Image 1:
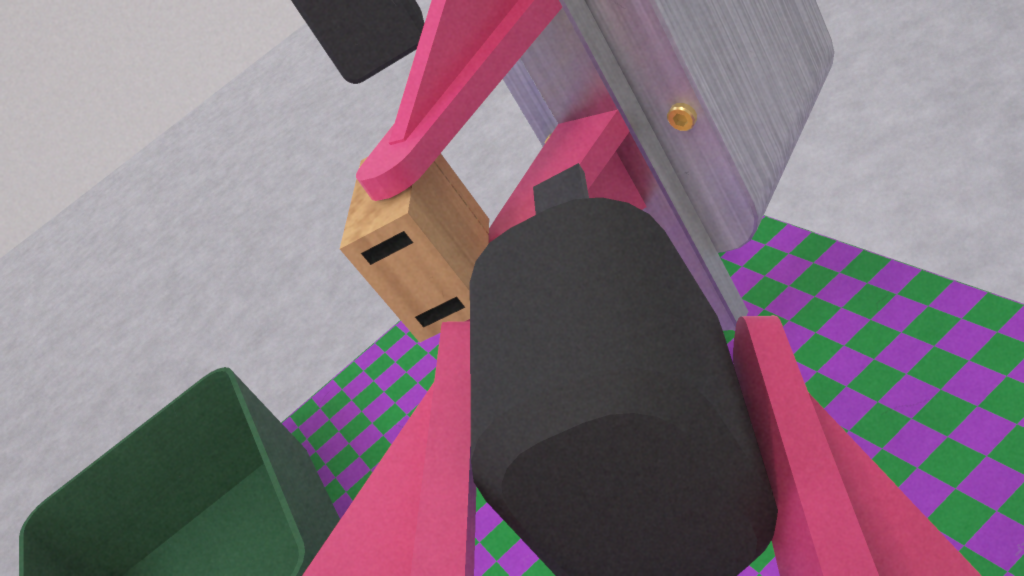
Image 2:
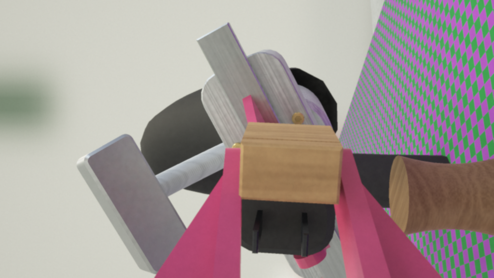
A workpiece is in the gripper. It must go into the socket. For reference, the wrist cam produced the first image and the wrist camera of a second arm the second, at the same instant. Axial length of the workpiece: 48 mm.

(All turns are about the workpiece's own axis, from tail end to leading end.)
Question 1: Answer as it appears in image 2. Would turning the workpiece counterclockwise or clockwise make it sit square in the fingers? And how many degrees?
29.5° counterclockwise
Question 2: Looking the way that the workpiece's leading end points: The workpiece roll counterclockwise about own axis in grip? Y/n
Yes
